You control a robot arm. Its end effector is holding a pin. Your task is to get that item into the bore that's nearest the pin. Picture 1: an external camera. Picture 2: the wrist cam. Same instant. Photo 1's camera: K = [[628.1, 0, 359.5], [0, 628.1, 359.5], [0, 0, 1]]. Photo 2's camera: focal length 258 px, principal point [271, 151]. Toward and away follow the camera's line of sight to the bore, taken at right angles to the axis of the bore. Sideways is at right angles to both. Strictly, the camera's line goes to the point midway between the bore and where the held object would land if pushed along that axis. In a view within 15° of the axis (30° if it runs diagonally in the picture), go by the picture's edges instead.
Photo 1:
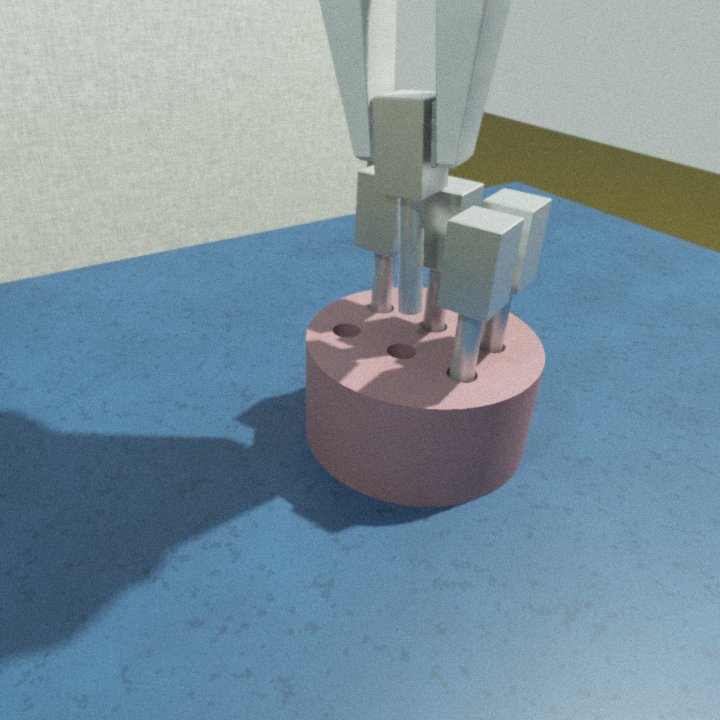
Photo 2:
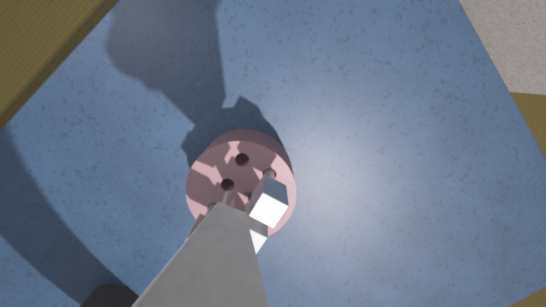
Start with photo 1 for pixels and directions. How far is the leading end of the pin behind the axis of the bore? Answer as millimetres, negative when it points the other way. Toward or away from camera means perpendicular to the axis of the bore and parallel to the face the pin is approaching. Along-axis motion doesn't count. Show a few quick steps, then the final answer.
Photo 1: tip at [410, 309], bore at [401, 351]
Photo 2: tip at [230, 195], bore at [227, 184]
Let g be the gap along the axis, d the offset away from photo 1's camera, and s the offset to the right in photo 1
s ≈ 1.8 mm
In photo 1 it looks 16.2 mm out along the axis: 0.86 g + 0.52 d = 16.2
In photo 2 it looks 5.2 mm across the axis (right is positive): 0.94 d + 0.35 s = 5.2
Solving: g = 15.9 mm, d = 4.9 mm
Final answer: 4.9
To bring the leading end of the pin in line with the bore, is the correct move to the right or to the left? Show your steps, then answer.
Tip at [410, 309], bore at [401, 351]
Gap along the axis ≈ 16.0 mm
Pushed straight in, it lands at [406, 345]
Its miss has a component of 4.6 px to the right
Scale that way ≈ 2.53 px/mm
Offset = 4.6 / 2.53 = 1.8 mm
Final answer: Left
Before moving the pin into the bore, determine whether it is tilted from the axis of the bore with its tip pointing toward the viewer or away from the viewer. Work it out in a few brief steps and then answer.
Tip at [410, 309]
50 mm back along its center line: [411, 178]
If it were straight, that would be at [423, 180]
The difference has a component of 1.4 px away from the viewer
At about 0.83 px/mm, that's 1.4 / 0.83 = 1.7 mm
Its rear end leans asin(1.7 / 50) = 2° that way, so its tip points toward the viewer
Final answer: Toward
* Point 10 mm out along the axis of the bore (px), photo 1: [403, 329]
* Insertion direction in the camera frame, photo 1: [-0.05, 0.85, 0.53]
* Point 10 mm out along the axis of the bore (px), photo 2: [225, 189]
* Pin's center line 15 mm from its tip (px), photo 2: [227, 203]
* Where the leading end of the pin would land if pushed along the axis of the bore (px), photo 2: [233, 187]
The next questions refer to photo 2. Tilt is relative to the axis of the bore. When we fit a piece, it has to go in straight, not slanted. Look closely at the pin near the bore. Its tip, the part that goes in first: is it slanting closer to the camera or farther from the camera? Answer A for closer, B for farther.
B
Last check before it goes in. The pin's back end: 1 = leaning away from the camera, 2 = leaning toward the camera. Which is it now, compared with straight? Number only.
2
